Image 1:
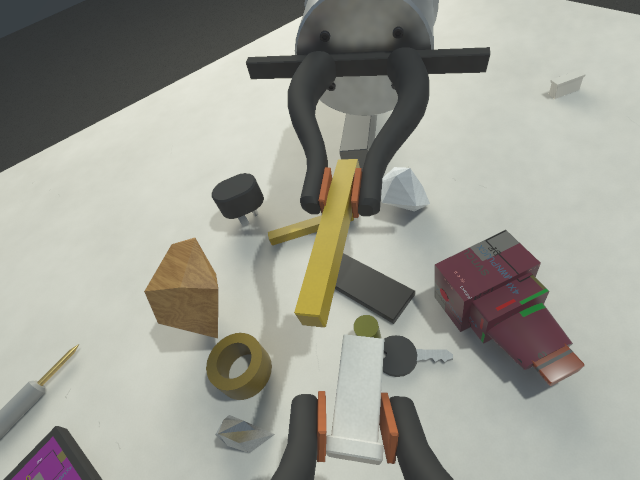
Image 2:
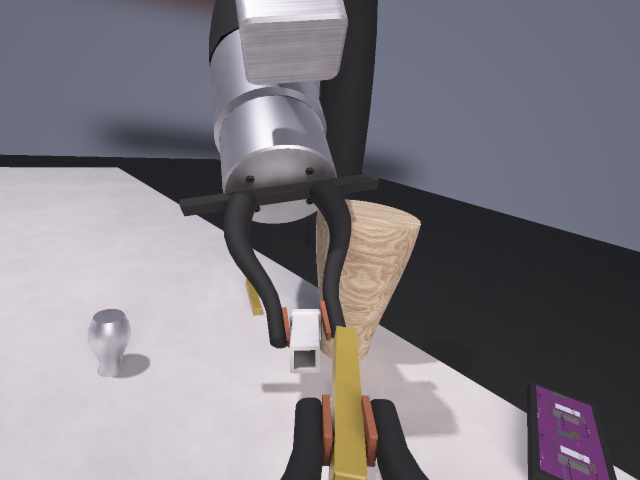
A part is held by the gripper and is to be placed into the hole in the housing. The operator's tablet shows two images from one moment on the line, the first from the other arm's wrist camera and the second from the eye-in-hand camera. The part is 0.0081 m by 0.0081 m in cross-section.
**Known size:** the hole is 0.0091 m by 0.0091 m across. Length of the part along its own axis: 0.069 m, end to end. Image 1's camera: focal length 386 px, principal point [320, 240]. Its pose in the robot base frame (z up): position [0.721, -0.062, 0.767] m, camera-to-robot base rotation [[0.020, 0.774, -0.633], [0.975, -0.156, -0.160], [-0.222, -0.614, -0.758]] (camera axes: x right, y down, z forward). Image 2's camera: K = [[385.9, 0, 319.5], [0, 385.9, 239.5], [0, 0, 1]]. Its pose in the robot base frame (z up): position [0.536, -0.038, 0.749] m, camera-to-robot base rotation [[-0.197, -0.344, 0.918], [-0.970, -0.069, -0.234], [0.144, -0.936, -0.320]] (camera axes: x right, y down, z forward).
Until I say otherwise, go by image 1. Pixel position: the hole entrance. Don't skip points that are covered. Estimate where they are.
[363, 343]
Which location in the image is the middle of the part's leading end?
[309, 321]
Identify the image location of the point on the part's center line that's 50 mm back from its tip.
[341, 200]
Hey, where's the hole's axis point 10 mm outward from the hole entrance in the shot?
[366, 314]
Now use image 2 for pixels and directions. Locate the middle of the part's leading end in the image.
[344, 335]
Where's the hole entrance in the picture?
[304, 359]
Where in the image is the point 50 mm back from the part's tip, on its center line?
[346, 429]
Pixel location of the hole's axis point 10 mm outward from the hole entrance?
[304, 374]
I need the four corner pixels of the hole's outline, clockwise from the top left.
[293, 350], [315, 350], [315, 369], [294, 369]
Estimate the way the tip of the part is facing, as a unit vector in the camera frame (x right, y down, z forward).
[0.05, -0.30, 0.95]
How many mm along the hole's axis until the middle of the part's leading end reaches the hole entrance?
0.9 mm
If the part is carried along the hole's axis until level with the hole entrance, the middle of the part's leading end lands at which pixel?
[344, 334]
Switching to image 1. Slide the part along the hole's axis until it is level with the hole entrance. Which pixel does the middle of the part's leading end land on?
[309, 324]
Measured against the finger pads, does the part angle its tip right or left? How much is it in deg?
left, 3.9°
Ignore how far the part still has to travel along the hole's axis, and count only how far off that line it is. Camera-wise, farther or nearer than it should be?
Nearer
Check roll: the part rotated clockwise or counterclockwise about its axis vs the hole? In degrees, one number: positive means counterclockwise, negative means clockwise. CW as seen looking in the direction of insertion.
-10.2
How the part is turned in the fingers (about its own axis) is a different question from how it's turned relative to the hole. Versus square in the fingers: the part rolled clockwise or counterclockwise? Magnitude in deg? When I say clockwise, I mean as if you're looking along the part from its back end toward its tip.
clockwise, 7.7°
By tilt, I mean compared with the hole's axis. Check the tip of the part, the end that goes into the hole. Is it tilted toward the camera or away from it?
Toward the camera
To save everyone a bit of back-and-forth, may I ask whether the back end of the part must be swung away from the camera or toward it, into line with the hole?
Toward
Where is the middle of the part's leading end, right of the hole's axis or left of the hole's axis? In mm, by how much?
left, 17.5 mm
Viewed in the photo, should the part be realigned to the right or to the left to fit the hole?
Right
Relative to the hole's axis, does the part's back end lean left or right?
right
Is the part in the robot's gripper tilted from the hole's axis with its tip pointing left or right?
left
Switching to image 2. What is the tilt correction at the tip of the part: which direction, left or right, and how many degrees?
Left, 4.1°
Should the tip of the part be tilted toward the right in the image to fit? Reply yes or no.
no
